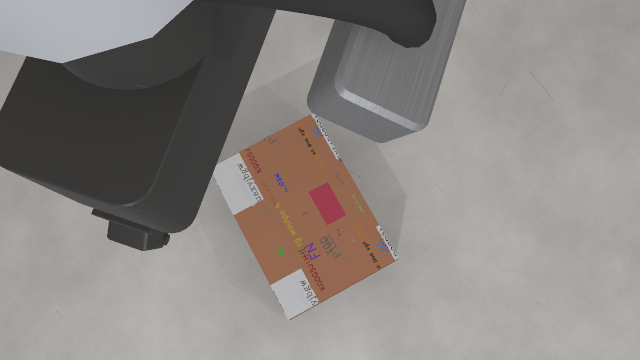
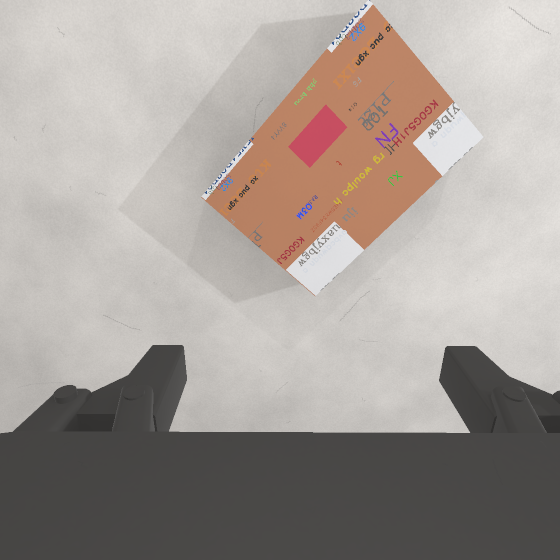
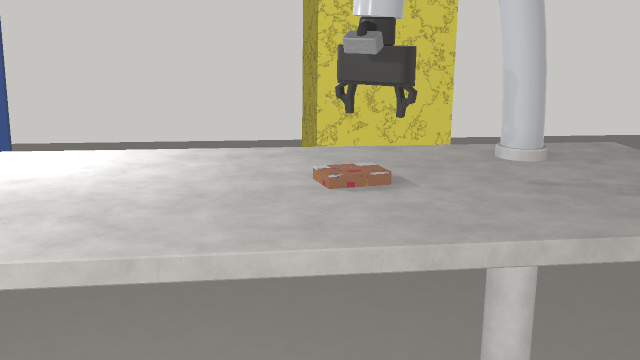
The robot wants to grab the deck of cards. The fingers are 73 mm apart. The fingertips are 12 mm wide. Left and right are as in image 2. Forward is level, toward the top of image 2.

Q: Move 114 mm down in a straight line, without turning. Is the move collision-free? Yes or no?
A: No
